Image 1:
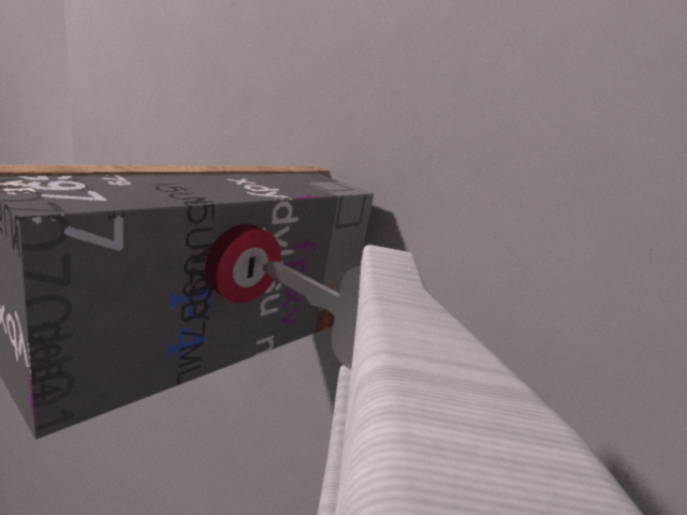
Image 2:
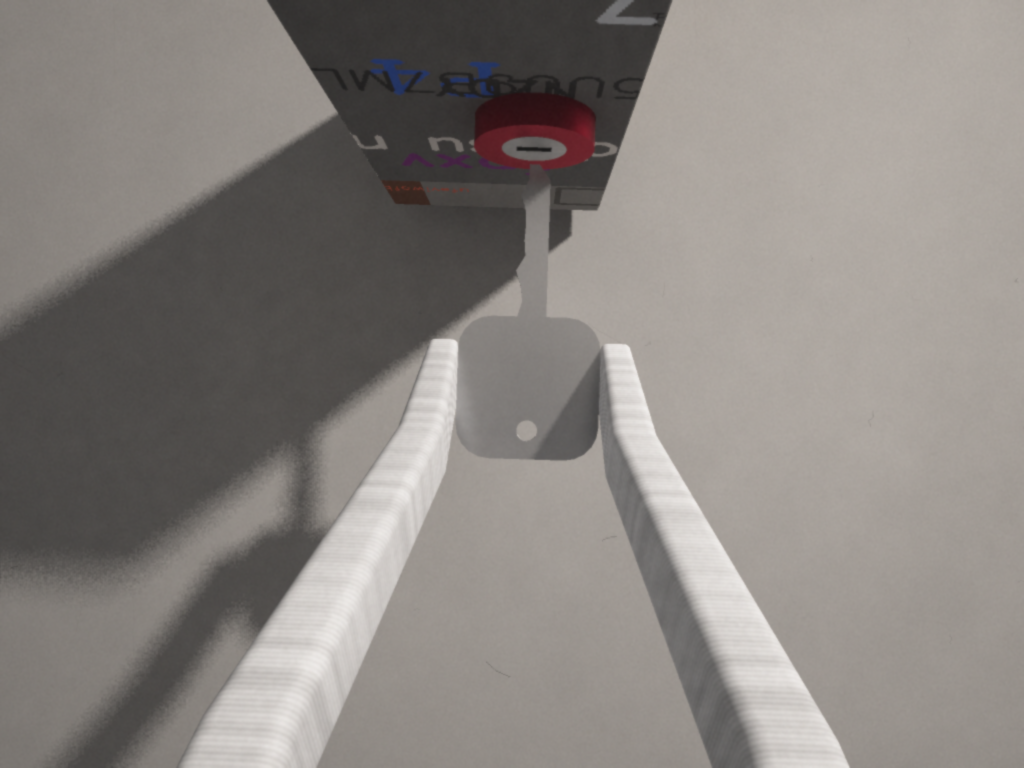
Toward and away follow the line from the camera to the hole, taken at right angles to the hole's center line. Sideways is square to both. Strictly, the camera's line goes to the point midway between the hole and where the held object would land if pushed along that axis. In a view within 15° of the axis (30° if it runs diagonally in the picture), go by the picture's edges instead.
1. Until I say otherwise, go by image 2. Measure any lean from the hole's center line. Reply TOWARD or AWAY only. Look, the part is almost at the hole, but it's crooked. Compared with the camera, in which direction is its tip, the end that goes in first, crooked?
TOWARD

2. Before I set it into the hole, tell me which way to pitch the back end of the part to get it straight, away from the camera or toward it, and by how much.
Toward the camera by 2°

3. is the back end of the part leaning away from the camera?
yes

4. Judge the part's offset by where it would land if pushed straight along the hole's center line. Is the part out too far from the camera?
Yes

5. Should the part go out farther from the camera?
No

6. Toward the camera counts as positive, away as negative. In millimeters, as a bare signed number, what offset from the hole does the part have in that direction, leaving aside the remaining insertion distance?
-3.6
